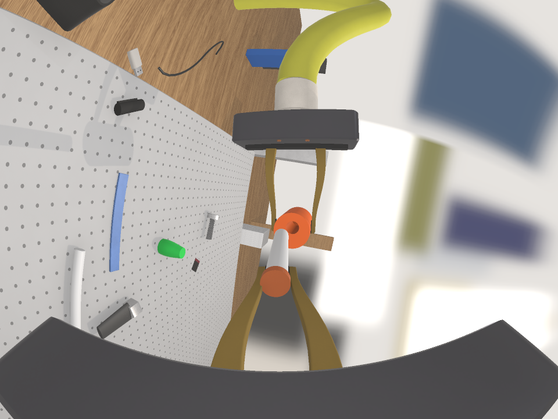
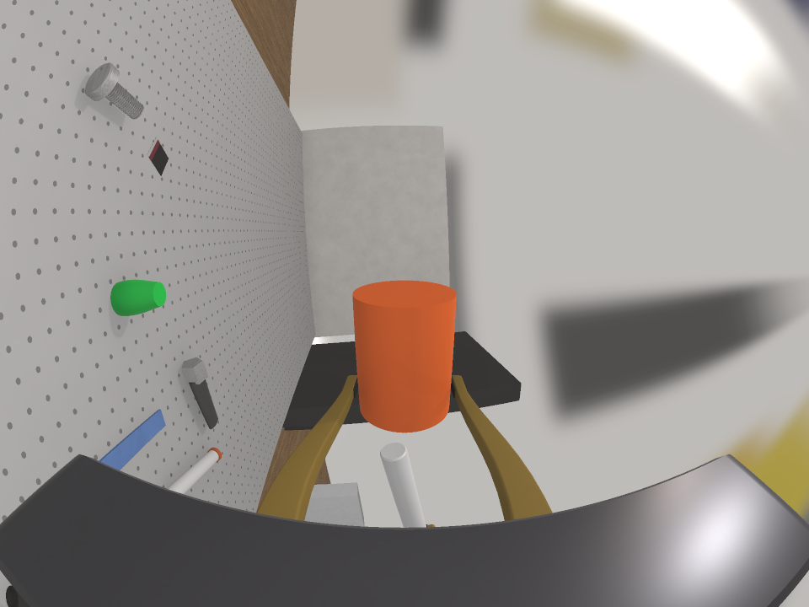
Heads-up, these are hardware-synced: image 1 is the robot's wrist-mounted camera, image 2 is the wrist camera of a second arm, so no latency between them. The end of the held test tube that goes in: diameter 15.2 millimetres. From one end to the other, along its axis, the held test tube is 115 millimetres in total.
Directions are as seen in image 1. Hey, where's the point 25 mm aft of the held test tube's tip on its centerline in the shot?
(280, 241)

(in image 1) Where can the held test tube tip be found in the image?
(281, 235)

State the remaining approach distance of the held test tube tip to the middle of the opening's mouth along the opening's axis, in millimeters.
30.4 mm

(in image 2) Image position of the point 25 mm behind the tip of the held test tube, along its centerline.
(401, 479)

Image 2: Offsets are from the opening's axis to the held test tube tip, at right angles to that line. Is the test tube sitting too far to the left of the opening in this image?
Yes

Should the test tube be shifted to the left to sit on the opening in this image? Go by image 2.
No

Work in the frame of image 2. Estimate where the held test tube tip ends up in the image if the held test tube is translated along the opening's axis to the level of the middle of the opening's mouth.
(391, 406)

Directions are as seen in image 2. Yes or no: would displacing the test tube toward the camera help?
Yes

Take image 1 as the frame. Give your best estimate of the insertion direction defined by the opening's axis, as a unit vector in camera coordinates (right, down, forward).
[0.21, -0.13, 0.97]

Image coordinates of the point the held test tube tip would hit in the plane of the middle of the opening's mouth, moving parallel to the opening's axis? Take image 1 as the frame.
(286, 229)

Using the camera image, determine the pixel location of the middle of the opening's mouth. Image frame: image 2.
(406, 409)

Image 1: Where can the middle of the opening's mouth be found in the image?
(292, 227)

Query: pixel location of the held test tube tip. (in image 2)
(393, 450)

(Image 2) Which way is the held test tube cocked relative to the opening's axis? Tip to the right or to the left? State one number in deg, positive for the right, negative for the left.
-10

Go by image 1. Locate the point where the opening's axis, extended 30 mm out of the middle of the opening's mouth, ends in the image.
(288, 233)
